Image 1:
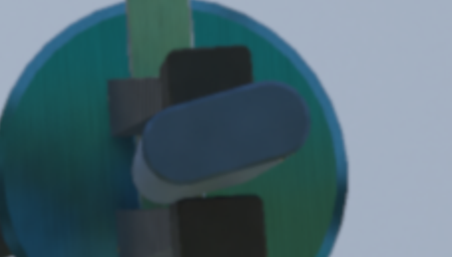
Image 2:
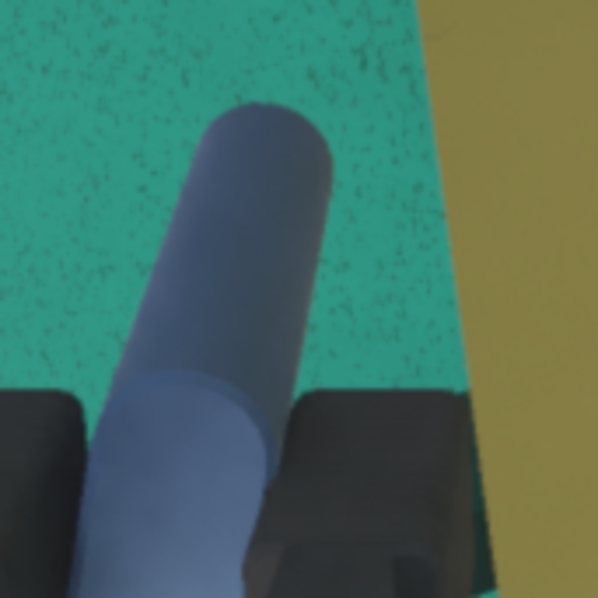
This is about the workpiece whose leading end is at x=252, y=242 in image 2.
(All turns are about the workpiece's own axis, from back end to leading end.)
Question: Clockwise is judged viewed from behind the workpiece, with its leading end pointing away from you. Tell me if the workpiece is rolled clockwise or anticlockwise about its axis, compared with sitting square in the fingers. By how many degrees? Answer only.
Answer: 13° clockwise

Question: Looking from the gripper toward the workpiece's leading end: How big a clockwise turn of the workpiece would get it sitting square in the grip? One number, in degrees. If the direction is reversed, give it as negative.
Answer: -13
